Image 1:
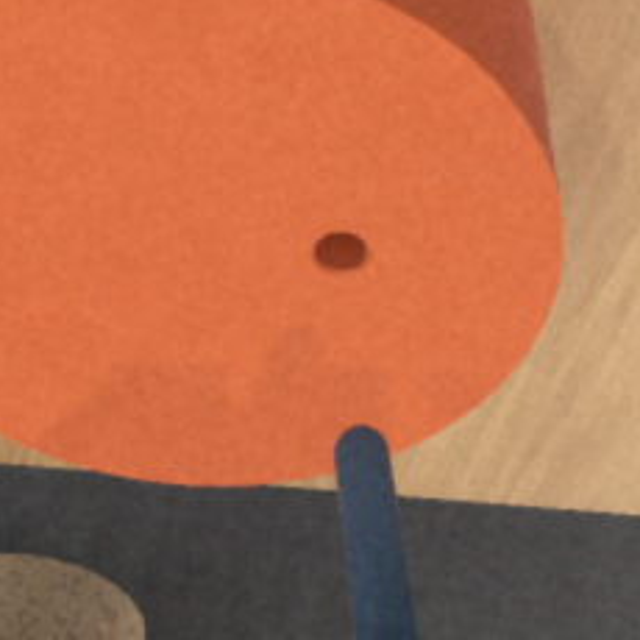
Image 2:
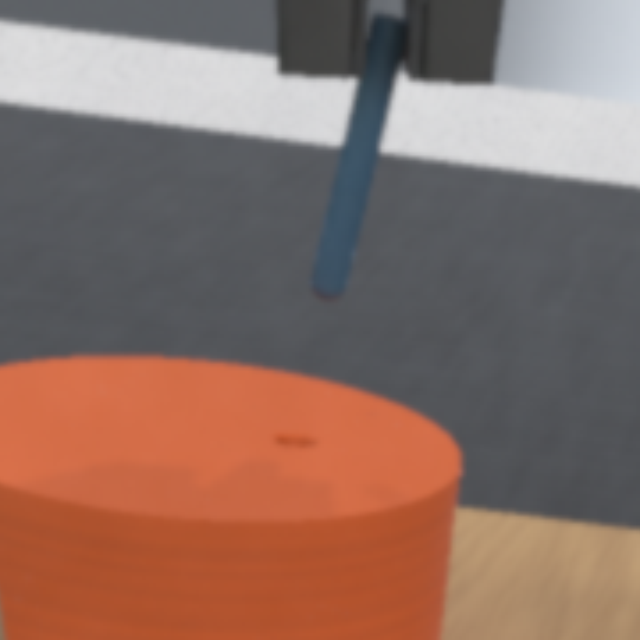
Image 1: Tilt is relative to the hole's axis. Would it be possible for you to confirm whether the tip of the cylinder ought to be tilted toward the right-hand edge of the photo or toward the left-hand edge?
It ought to be tilted toward the right-hand edge.
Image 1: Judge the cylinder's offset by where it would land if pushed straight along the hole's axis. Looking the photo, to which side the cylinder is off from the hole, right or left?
Right
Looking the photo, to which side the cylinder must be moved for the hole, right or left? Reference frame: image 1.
Left
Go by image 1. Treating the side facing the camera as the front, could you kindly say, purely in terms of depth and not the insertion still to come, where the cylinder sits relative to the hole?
Behind it
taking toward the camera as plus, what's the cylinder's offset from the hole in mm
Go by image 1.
-1.4 mm
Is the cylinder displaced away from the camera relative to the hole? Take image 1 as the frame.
Yes
